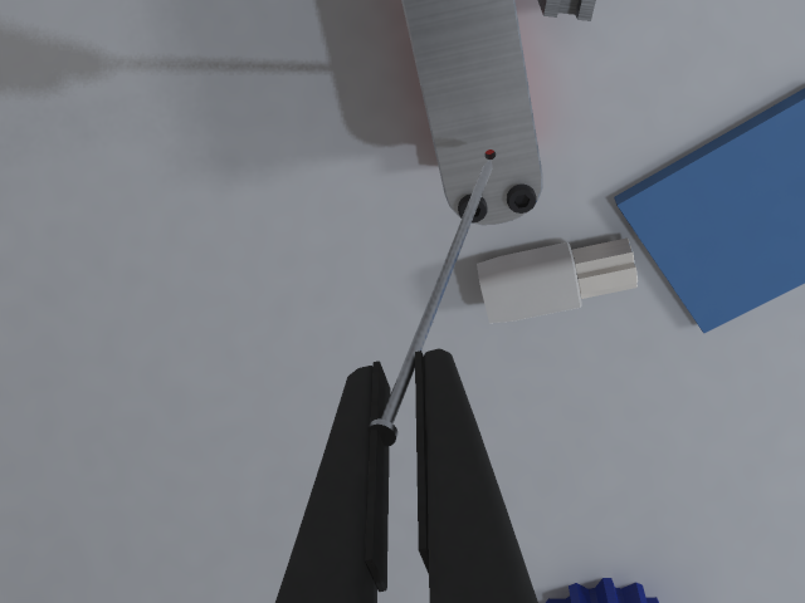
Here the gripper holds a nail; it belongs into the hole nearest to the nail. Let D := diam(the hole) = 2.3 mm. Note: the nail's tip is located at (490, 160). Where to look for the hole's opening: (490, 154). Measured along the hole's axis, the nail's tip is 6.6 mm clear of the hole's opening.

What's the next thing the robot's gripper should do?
Tilt the nail's rear end 16° to the right, pivoting on its leading end. Move the nail 2 mm away from the viewer. Then push it straight in.

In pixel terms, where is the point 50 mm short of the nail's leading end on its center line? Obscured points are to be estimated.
(431, 309)

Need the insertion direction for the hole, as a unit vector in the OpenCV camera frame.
[0.00, -0.54, 0.84]

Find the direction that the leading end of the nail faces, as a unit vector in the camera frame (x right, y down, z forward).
[0.26, -0.59, 0.77]

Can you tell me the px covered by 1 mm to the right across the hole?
4.9

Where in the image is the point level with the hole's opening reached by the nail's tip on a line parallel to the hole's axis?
(488, 146)
